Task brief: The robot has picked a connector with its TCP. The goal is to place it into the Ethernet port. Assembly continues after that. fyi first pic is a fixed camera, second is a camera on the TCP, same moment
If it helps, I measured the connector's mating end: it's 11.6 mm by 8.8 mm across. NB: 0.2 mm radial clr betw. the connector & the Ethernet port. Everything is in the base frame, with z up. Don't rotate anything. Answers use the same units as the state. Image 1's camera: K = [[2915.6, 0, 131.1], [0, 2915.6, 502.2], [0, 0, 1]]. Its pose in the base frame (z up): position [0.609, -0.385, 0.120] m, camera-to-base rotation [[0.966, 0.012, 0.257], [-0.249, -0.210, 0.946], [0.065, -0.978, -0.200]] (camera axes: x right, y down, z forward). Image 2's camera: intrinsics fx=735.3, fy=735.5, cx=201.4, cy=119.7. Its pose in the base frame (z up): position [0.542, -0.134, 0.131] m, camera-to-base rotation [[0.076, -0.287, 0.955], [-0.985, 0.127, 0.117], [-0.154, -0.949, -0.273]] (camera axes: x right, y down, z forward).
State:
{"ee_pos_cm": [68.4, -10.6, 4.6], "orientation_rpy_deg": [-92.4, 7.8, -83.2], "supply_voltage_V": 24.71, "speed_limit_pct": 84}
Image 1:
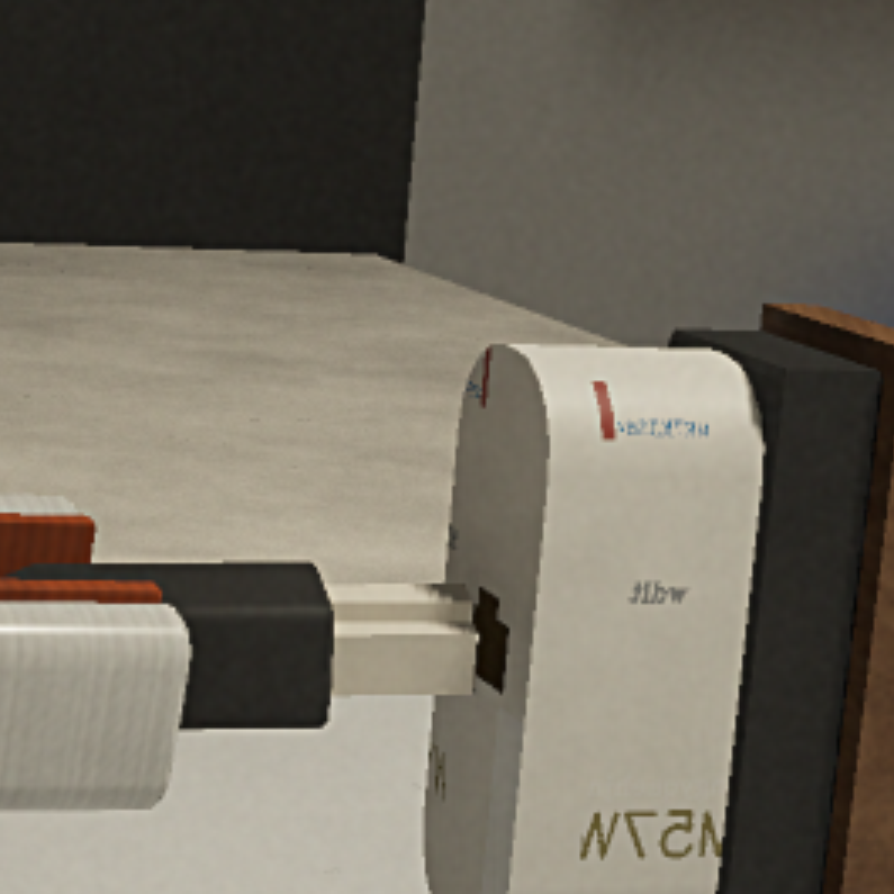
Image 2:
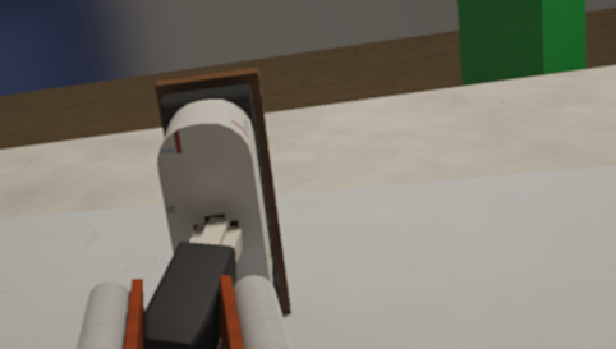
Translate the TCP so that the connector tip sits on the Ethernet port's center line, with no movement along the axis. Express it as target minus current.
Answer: [0.0, 0.1, -0.1]
